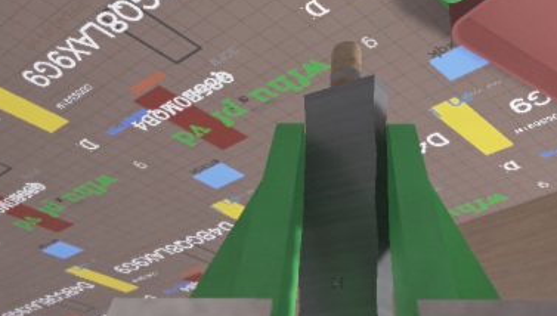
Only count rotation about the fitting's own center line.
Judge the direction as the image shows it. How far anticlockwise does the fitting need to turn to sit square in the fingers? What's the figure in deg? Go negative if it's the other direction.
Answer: -30
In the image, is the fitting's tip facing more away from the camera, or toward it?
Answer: away
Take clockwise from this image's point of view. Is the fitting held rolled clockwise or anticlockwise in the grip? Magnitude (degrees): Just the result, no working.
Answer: 30 deg anticlockwise
